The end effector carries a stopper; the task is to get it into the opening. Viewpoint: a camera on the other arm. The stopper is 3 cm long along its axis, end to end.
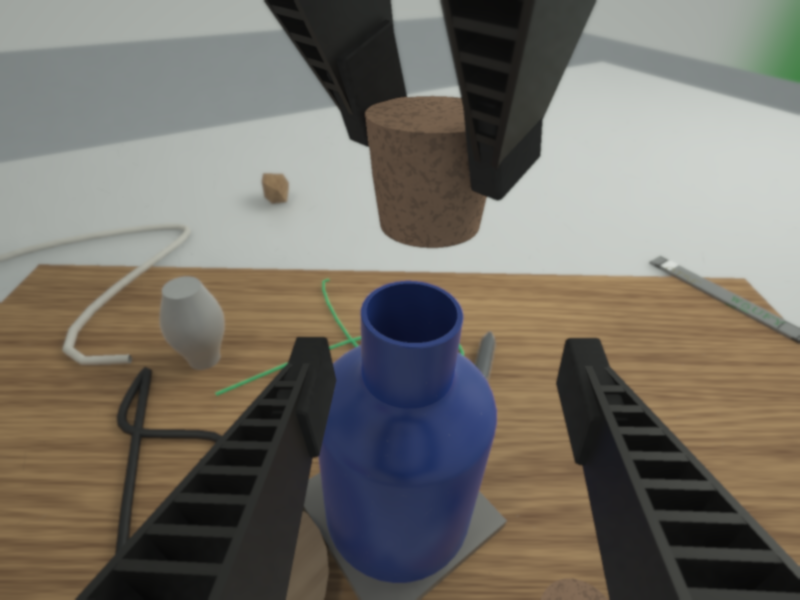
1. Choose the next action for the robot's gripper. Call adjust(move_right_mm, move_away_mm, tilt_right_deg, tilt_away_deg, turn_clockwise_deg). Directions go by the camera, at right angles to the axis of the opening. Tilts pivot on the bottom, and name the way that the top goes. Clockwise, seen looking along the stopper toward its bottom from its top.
adjust(-3.3, 8.1, 3, -3, 0)
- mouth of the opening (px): (412, 311)
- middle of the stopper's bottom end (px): (429, 223)
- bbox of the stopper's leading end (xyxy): [380, 202, 479, 248]
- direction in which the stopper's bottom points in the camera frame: [0.00, 0.81, 0.59]
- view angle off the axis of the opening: 49°
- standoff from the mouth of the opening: 40.1 mm
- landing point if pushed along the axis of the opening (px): (420, 327)
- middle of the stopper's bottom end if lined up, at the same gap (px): (419, 208)
